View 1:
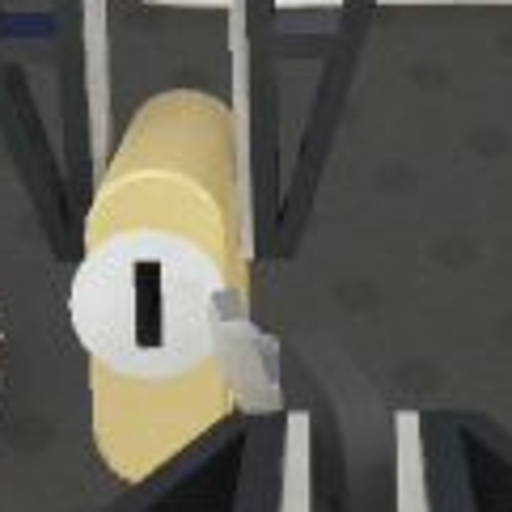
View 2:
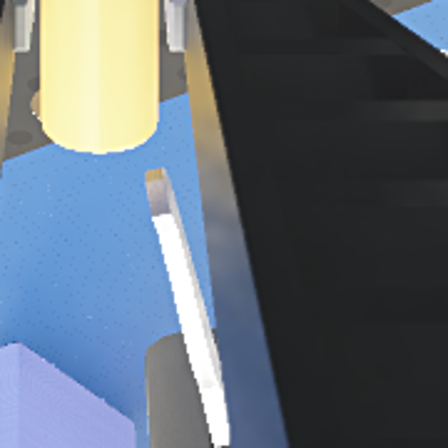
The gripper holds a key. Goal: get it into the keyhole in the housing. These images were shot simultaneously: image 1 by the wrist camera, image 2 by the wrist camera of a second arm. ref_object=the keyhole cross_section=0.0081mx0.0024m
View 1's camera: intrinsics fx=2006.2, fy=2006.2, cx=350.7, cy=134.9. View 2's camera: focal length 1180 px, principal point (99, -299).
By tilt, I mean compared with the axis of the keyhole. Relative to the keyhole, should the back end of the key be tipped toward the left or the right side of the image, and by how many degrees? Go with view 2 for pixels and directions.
Toward the left side, 15 degrees

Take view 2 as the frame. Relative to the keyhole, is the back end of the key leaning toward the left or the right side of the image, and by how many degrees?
Toward the right side, 15 degrees

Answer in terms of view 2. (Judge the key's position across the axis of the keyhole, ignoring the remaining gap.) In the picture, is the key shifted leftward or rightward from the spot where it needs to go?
It's shifted rightward.

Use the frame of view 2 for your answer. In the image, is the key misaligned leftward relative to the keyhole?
No

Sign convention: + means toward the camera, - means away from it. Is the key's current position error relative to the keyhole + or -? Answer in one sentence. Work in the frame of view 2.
The error is +.

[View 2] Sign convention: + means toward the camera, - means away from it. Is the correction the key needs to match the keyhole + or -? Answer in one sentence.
The correction is -.

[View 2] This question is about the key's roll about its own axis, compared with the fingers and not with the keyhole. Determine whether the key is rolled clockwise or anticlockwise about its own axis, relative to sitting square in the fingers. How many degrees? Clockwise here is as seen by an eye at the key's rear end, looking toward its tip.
anticlockwise, 3 degrees

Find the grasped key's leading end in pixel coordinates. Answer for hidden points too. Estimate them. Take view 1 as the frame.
(220, 316)

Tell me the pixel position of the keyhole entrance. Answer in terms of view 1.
(148, 304)

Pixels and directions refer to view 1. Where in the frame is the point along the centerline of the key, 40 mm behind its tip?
(342, 497)

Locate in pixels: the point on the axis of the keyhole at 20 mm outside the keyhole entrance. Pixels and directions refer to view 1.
(124, 383)

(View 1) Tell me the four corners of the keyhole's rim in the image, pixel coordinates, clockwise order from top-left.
(133, 260), (160, 260), (163, 347), (136, 348)

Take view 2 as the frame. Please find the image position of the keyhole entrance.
(93, 102)

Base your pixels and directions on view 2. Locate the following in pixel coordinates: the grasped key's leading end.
(154, 174)

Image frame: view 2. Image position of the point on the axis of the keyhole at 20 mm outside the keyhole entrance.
(93, 272)

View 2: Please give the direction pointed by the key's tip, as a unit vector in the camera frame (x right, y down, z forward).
[-0.26, -0.96, -0.10]

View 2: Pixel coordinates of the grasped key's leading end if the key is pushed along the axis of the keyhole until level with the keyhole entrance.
(154, 107)

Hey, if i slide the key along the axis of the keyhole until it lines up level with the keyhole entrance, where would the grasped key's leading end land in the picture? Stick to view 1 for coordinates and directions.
(225, 288)

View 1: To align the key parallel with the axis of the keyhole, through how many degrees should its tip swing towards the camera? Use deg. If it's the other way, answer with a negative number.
4

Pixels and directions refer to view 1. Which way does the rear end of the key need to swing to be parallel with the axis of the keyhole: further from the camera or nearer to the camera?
further
